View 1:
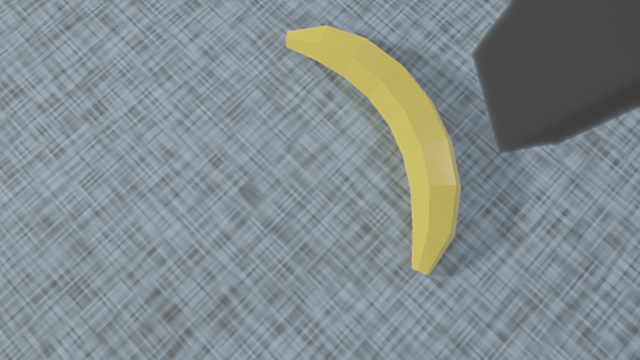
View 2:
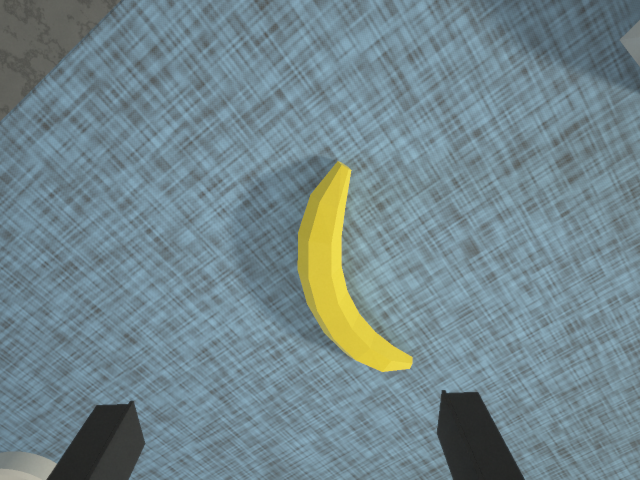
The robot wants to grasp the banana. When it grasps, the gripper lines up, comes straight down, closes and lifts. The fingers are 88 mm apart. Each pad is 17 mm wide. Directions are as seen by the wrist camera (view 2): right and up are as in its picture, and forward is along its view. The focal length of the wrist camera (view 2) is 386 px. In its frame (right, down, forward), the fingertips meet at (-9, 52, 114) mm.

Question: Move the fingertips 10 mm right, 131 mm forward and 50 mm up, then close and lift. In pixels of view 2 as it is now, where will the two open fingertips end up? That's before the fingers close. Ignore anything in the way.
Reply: (252, 245) and (391, 241)

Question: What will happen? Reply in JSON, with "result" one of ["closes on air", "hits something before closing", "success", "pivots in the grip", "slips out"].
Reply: {"result": "closes on air"}
